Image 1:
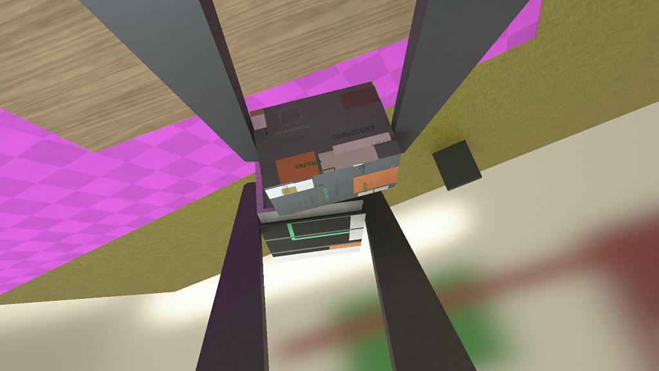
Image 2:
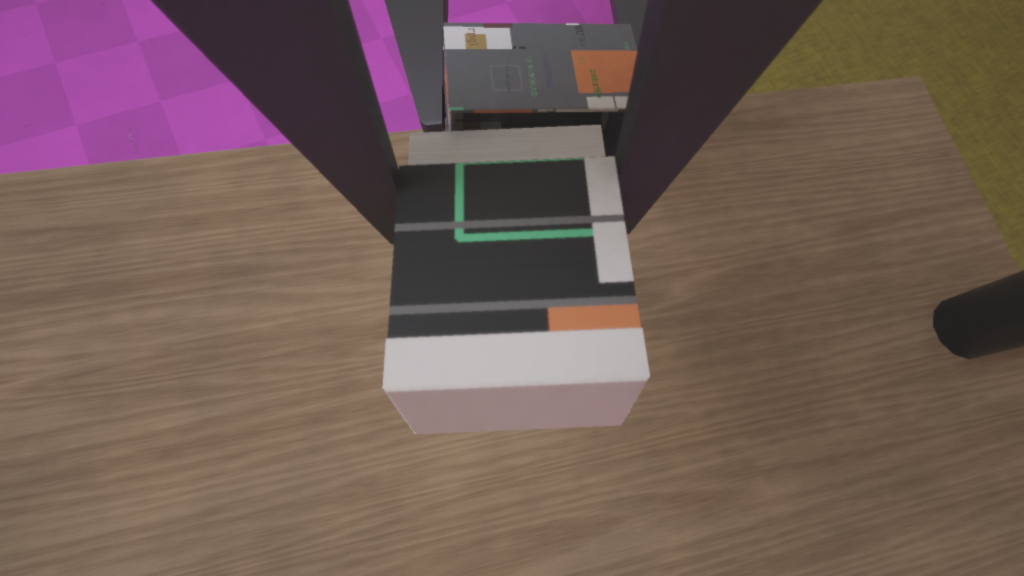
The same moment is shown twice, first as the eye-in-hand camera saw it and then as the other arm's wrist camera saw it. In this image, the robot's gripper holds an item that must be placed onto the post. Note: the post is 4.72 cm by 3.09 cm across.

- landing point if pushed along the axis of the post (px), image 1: (328, 173)
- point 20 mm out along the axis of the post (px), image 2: (504, 114)
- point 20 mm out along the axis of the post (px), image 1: (303, 152)

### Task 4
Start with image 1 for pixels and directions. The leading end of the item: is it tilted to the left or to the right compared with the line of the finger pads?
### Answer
right
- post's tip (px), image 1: (306, 176)

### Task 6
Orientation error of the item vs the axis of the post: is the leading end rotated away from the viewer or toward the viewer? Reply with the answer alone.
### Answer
away

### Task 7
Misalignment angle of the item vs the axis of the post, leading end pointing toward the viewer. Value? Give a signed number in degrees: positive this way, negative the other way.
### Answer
-3
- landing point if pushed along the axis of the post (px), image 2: (544, 168)

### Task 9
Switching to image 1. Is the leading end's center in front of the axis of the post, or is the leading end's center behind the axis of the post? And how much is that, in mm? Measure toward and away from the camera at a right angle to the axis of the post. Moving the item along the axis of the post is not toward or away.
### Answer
behind, 0.4 mm

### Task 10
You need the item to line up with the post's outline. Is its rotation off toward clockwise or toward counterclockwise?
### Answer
It's off toward counterclockwise.

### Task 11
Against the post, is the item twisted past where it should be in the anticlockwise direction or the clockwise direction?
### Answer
anticlockwise
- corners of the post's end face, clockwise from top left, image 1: (254, 155), (351, 143), (362, 199), (257, 213)
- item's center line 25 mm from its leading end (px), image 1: (323, 138)

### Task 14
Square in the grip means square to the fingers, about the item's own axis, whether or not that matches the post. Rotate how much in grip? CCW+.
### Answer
-11°

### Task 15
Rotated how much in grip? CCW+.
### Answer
+11°
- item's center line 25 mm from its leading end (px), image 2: (532, 84)
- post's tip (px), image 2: (507, 169)
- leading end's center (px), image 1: (327, 167)
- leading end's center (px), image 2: (542, 152)

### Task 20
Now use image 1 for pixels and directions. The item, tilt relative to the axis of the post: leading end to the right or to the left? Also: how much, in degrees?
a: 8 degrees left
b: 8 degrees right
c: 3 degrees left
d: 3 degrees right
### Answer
d

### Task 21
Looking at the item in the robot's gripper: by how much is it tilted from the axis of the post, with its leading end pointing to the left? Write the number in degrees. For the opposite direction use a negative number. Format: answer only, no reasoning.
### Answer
-3
